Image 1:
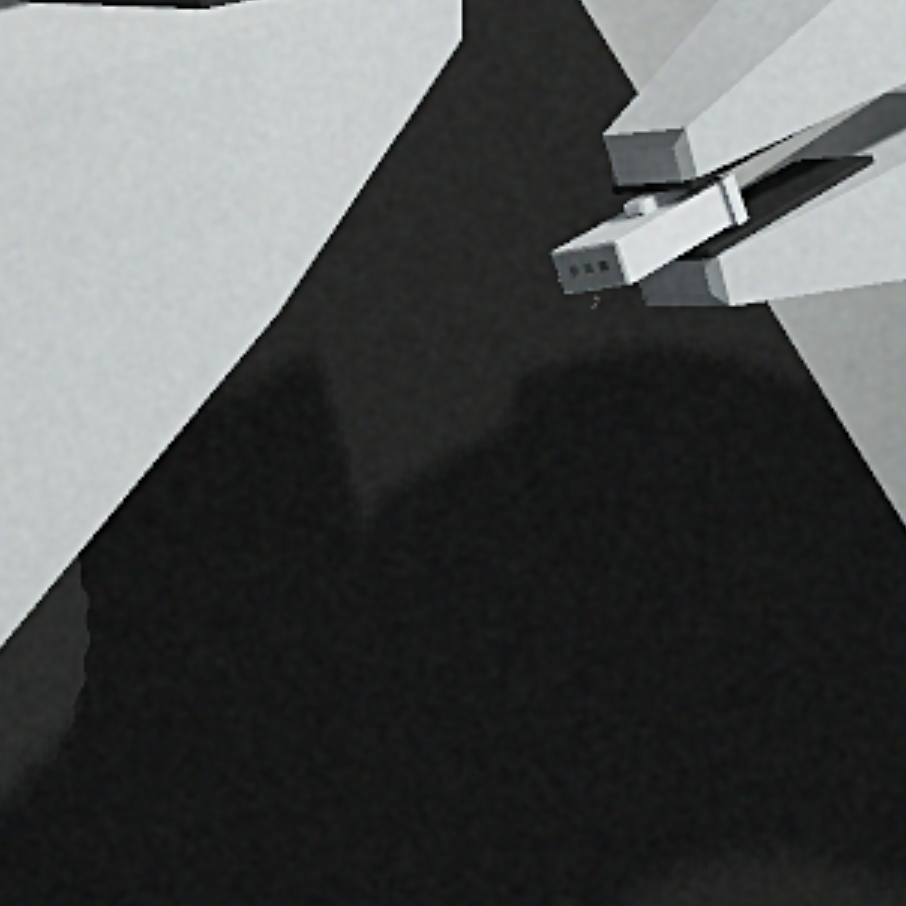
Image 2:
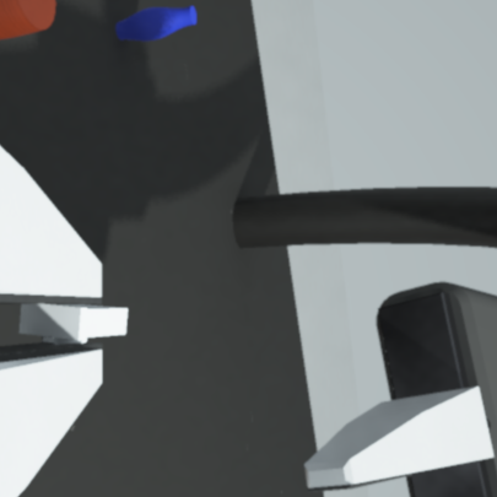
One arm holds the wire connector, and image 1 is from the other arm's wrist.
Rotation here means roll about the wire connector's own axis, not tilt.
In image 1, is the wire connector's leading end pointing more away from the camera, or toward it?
toward
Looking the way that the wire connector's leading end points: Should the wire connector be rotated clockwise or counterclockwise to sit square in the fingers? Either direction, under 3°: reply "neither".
counterclockwise
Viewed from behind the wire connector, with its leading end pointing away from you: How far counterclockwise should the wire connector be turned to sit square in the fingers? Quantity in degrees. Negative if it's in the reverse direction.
6
